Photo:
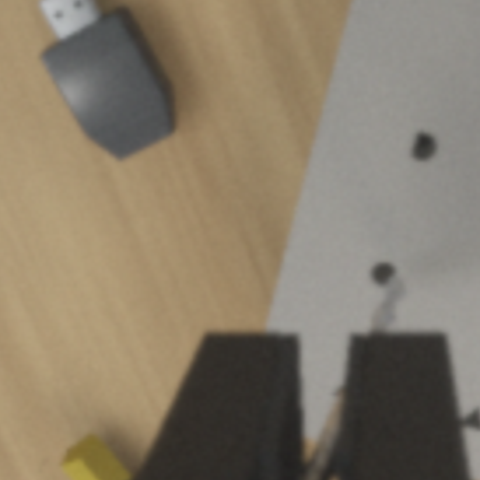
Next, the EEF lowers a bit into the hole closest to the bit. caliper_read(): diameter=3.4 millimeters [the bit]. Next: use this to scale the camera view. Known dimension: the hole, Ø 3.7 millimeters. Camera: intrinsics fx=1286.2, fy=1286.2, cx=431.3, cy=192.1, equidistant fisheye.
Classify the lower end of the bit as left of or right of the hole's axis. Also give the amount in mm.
2.3 mm right
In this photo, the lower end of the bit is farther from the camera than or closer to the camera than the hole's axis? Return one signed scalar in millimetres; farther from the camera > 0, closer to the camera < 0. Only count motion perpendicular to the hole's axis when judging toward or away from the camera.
0.1
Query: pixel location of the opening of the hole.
(384, 274)
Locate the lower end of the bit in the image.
(399, 285)
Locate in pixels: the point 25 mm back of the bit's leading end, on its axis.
(363, 369)
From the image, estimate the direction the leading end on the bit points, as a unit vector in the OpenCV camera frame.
[0.16, -0.36, 0.92]
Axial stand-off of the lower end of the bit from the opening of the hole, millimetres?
3.0 mm
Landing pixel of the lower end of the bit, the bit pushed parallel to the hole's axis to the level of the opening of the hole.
(399, 276)
